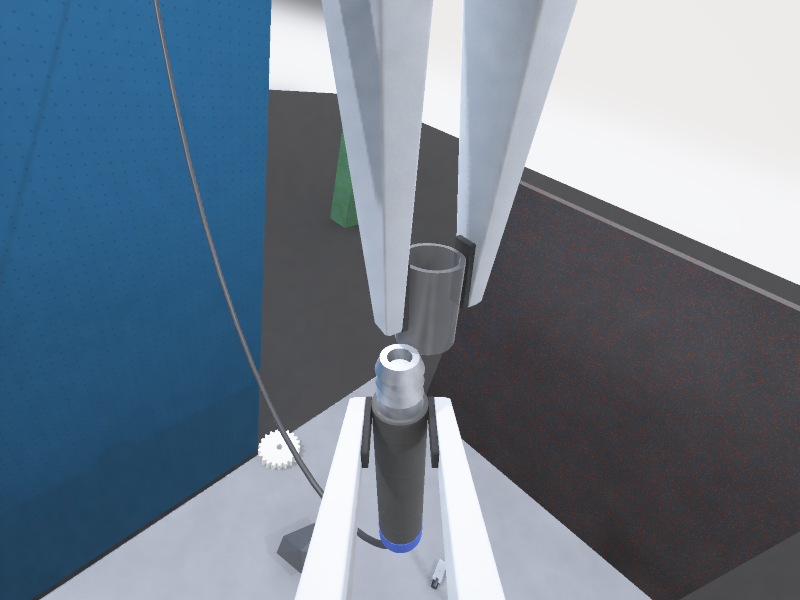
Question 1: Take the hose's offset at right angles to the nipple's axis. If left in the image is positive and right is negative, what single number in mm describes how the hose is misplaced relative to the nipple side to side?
-8.3 mm

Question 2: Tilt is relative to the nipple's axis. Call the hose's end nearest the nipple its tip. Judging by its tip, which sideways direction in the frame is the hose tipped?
Left

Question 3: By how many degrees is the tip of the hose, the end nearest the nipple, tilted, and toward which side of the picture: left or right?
3° to the left

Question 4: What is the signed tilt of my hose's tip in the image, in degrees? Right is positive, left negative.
-3°

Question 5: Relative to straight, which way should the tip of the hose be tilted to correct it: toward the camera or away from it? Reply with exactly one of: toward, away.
away

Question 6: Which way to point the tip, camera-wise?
Away from the camera.

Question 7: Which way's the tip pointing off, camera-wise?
Toward the camera.

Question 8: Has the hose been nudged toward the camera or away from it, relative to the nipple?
Away from it

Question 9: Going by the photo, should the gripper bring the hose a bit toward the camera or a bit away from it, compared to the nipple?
A bit toward the camera, 10.1 mm.

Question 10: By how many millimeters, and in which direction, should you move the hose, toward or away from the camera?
10.1 mm toward the camera
